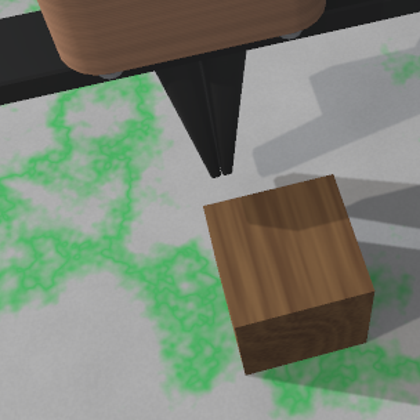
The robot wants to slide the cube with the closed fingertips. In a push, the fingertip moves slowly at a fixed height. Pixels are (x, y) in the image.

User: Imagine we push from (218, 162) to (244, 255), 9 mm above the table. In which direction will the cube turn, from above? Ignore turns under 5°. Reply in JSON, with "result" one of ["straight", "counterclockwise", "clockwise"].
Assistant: {"result": "counterclockwise"}
